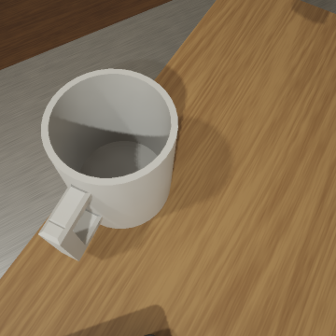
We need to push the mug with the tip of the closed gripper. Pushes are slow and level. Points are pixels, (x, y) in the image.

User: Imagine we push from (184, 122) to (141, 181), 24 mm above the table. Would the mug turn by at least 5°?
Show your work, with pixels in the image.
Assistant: In the image, it goes mostly down.
The center of mass is at (113, 168). Projected to the push's height, it's at (115, 175).
The push's line passes right of the center of mass.
Pushing down, right of the center of mass, turns it clockwise.
Answer: Yes
